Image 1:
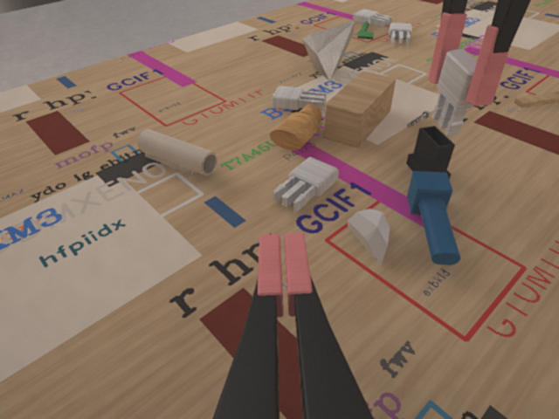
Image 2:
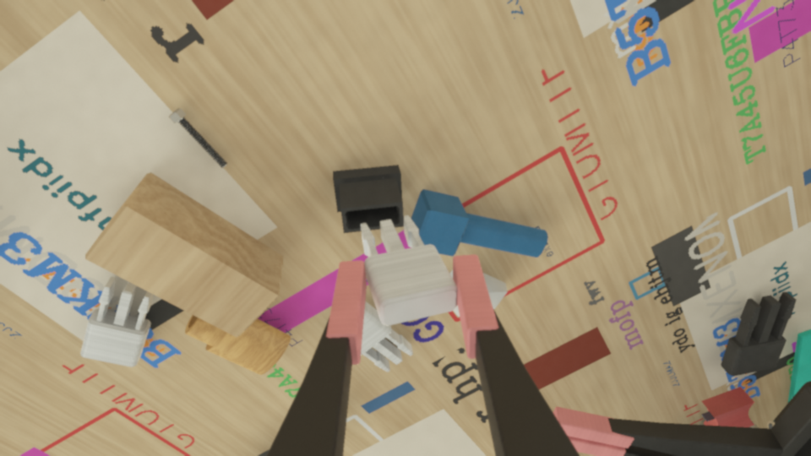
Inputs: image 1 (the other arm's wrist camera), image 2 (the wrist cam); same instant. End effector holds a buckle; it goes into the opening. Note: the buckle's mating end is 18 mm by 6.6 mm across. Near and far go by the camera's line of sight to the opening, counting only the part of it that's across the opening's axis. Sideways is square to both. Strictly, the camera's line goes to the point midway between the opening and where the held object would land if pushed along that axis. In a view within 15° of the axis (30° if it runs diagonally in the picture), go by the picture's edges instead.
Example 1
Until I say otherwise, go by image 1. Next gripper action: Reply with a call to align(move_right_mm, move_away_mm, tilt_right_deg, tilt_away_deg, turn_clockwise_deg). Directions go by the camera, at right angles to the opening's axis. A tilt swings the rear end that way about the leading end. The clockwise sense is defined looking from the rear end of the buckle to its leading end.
align(-2.6, 2.4, -2, 8, 0)
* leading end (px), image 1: [444, 126]
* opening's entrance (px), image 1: [436, 136]
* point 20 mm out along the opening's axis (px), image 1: [445, 103]
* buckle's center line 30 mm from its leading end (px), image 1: [460, 77]
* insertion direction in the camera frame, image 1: [0.02, 0.74, 0.67]
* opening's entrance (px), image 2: [373, 217]
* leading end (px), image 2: [385, 227]
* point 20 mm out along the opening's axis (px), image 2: [378, 249]
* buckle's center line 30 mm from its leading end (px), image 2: [411, 286]
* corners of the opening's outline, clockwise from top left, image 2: [344, 211], [399, 205], [400, 224], [346, 229]
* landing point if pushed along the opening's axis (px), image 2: [382, 215]
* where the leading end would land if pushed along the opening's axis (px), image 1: [440, 139]
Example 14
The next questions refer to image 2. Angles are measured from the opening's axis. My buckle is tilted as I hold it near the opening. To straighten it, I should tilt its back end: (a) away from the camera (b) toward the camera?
b
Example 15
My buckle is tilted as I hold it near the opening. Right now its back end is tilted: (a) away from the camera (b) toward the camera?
a
